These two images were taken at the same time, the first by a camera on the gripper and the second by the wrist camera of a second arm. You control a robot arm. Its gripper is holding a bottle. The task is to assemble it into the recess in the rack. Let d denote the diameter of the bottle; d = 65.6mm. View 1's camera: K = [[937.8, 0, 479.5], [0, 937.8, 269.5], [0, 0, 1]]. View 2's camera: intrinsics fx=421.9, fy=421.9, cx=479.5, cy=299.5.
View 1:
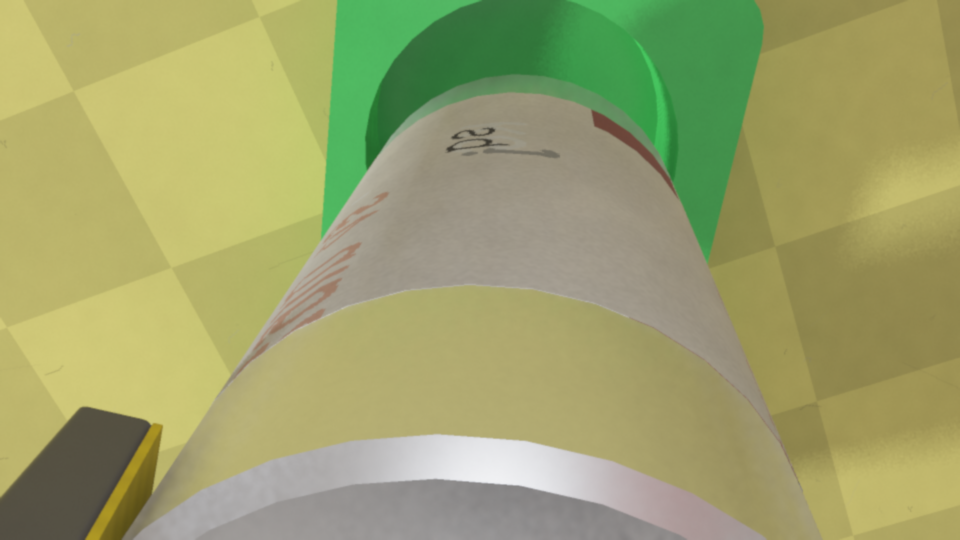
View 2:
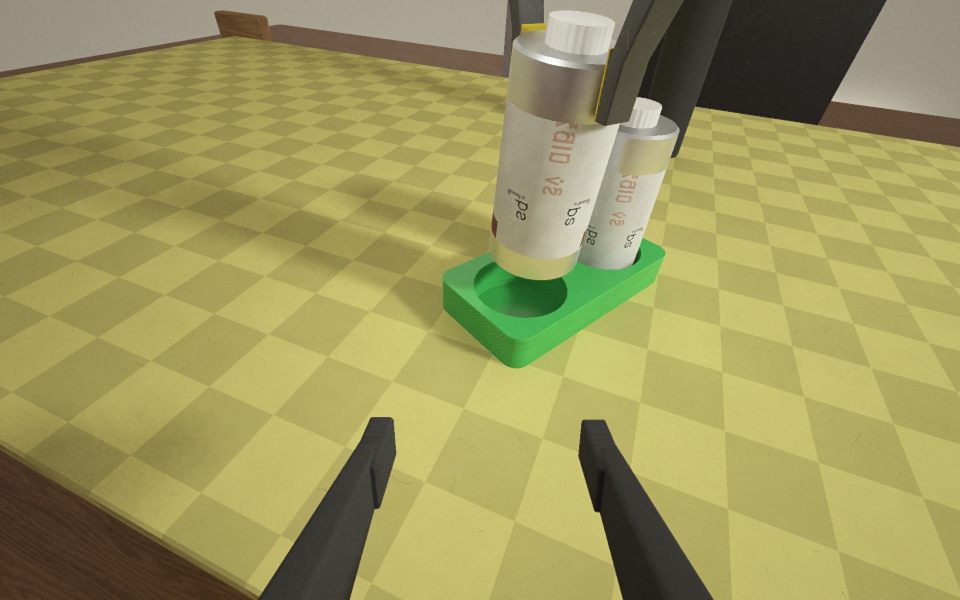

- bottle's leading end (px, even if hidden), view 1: (518, 230)
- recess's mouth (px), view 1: (521, 156)
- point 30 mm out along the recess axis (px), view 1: (527, 198)
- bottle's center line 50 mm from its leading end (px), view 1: (508, 333)
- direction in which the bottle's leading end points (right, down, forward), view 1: [0.07, -0.37, 0.93]
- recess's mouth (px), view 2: (520, 285)
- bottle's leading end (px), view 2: (532, 252)
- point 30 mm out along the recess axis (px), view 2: (524, 253)
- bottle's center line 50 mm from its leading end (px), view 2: (545, 192)
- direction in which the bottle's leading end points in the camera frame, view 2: [-0.08, 0.71, 0.70]
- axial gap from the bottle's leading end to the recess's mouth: 28.4 mm
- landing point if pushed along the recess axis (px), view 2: (527, 282)
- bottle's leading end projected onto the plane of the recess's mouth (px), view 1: (514, 186)

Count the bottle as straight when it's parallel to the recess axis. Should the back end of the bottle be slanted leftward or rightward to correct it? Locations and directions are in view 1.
It should be slanted rightward.

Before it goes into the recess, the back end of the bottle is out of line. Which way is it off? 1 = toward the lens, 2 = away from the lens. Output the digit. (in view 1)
1

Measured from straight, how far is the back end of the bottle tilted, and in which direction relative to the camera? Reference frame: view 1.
2°, toward the camera

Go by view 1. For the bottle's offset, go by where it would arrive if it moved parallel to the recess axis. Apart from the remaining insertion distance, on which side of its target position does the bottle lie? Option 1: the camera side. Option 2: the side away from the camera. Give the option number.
2

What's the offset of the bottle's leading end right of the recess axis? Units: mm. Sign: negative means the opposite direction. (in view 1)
-2.6
